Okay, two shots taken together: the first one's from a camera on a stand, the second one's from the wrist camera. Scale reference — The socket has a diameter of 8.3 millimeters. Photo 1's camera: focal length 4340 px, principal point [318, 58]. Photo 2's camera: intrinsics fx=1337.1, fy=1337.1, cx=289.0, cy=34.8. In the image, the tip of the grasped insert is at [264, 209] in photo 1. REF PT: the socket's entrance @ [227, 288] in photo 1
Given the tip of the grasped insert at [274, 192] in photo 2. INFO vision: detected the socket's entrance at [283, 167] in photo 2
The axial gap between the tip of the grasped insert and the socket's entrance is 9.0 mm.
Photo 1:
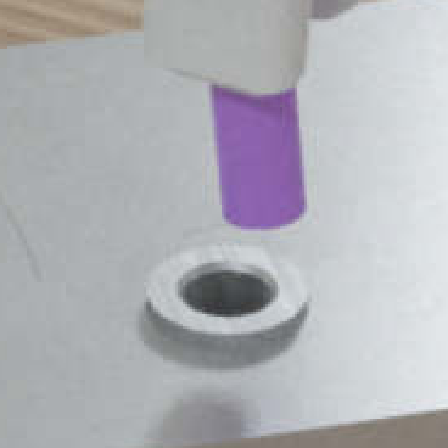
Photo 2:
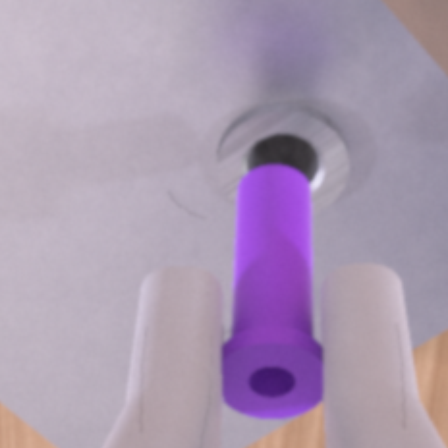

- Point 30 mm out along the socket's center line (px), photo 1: [230, 10]
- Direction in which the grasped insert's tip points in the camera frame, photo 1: [0.07, 0.89, 0.46]
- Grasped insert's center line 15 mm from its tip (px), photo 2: [272, 297]
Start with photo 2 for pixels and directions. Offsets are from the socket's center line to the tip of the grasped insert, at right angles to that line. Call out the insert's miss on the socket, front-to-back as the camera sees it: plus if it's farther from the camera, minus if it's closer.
-3.2 mm
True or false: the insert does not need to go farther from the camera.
False
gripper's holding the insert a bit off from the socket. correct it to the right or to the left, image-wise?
to the right
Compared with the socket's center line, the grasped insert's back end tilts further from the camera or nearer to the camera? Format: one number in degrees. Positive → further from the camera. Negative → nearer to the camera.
6.1
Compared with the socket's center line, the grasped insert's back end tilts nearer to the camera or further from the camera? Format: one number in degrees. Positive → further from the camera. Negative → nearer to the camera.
6.1
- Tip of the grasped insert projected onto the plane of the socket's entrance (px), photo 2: [274, 144]
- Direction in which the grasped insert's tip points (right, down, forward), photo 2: [0.00, -0.59, 0.81]
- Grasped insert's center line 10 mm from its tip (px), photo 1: [255, 114]
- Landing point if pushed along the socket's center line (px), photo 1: [262, 290]
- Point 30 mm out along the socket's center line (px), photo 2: [285, 352]
